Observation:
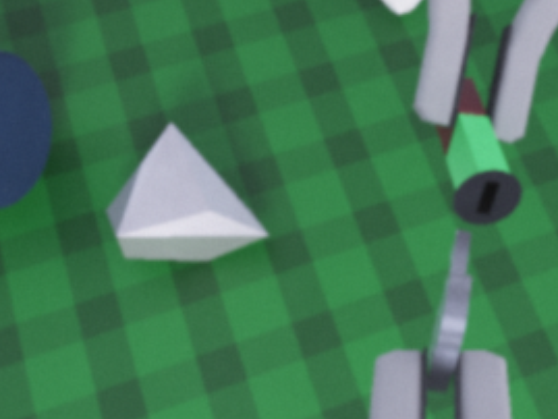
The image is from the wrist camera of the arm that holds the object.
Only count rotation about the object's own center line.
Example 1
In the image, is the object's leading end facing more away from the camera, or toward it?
Away
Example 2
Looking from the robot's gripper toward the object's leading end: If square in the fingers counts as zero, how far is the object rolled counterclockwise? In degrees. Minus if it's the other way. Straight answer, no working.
-10.7
